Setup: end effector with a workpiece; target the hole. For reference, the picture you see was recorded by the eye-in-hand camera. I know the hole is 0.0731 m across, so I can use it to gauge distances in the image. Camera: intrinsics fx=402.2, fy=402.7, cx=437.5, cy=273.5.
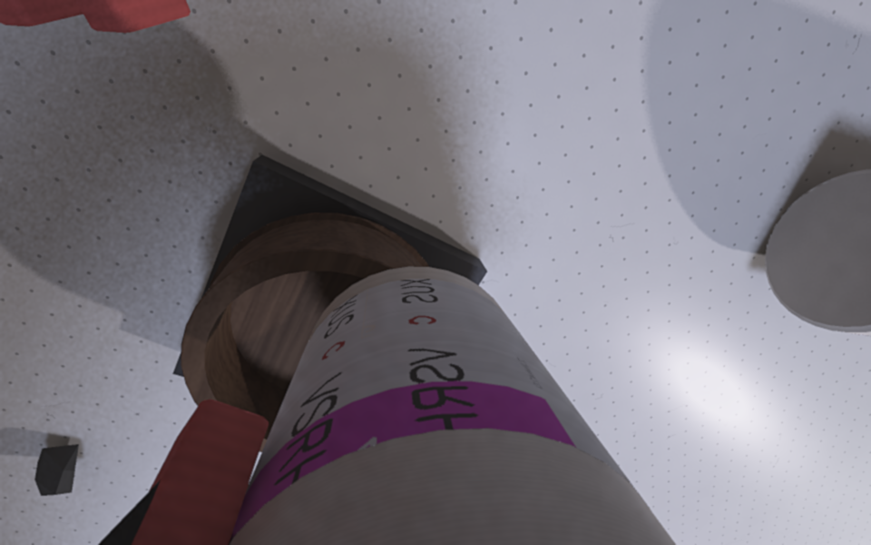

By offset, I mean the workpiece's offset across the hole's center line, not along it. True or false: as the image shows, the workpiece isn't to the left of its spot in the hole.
True
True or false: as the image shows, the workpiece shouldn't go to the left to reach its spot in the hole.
False
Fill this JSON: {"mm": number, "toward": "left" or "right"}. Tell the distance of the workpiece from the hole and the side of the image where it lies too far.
{"mm": 28.7, "toward": "right"}
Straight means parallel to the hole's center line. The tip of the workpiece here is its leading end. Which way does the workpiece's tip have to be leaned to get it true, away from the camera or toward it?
Toward
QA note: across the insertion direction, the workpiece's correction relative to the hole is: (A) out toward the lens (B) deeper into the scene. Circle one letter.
B
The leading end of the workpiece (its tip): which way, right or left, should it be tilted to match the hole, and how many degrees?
Left, 3°
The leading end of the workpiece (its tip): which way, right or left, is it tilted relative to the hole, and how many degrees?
Right, 3°
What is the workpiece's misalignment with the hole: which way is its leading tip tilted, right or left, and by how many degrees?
Right, 3 degrees
